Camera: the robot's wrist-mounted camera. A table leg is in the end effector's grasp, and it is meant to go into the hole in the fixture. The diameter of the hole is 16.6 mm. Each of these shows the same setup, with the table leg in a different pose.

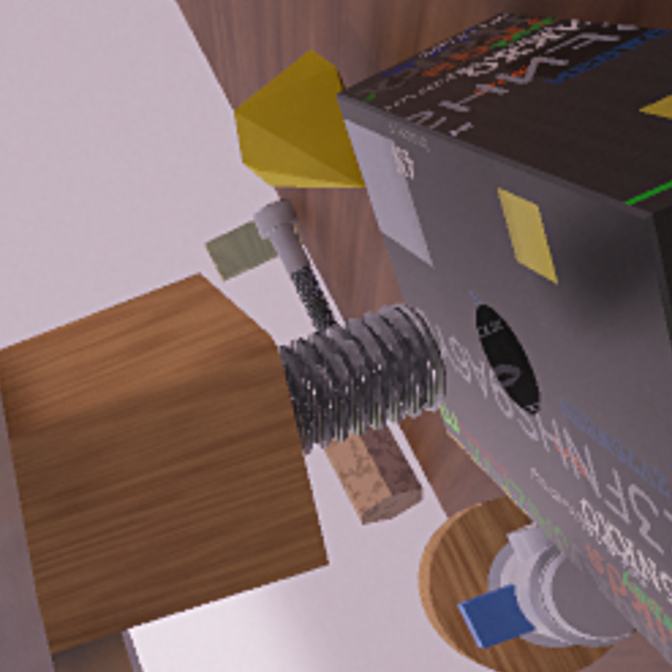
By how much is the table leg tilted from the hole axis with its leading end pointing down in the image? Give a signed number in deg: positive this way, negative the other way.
4

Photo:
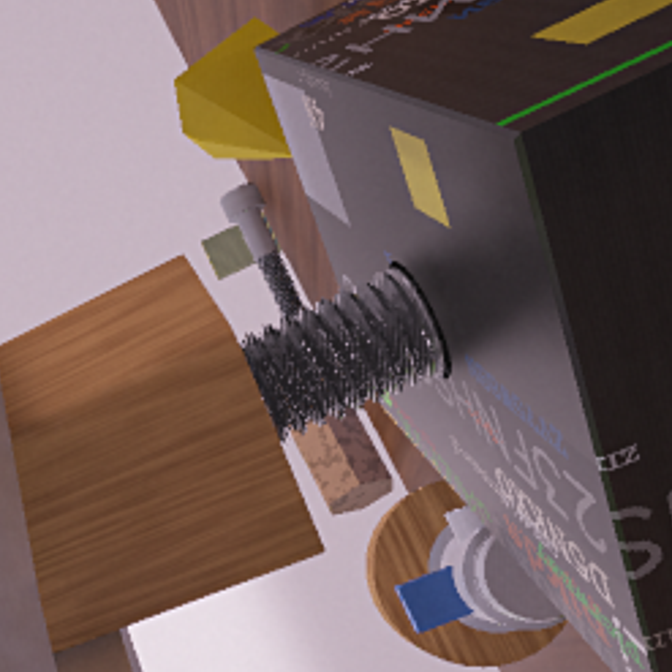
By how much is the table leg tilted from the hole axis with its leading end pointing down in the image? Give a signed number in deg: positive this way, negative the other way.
0

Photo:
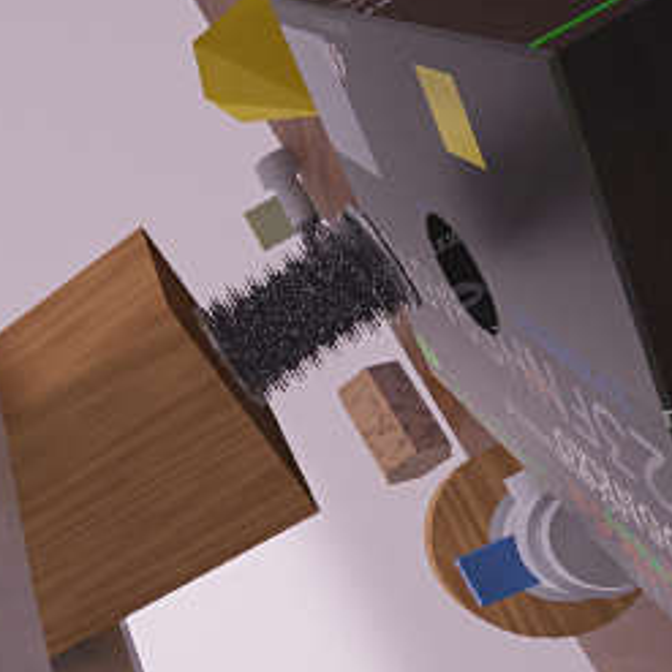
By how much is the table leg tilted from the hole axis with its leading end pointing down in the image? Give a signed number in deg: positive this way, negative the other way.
-6
